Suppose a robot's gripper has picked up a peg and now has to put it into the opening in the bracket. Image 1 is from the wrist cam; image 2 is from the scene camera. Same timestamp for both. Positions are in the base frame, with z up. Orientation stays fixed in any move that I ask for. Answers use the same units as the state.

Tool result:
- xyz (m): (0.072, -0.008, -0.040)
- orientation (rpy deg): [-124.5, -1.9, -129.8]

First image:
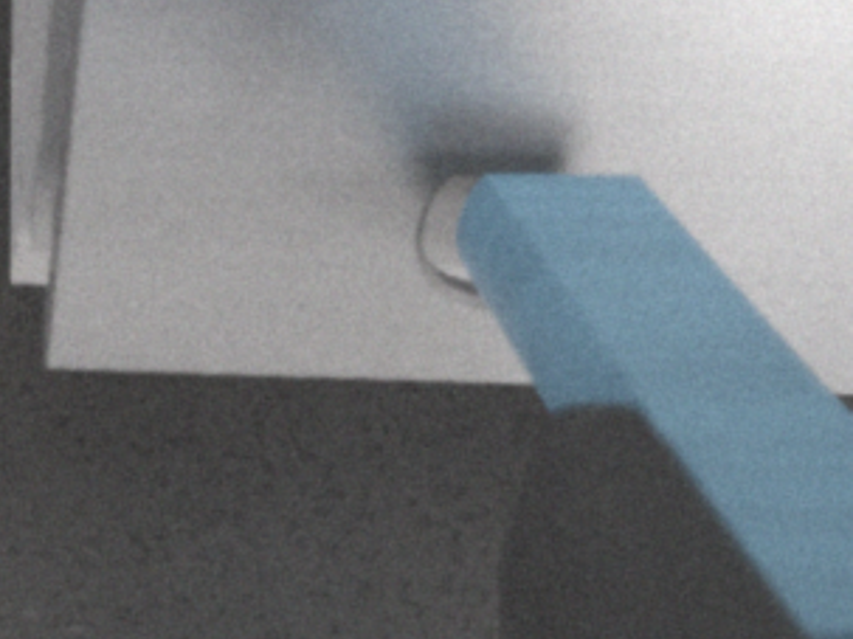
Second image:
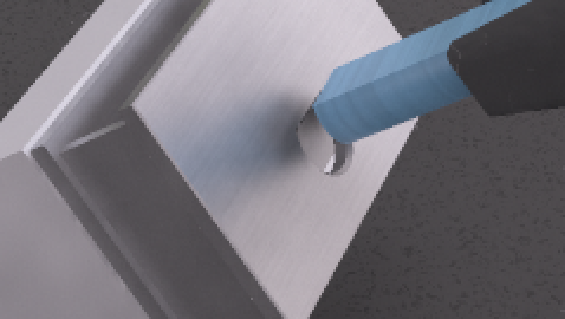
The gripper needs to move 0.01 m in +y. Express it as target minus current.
(0.000, 0.010, 0.000)

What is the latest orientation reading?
[-124.5, -1.9, -129.8]
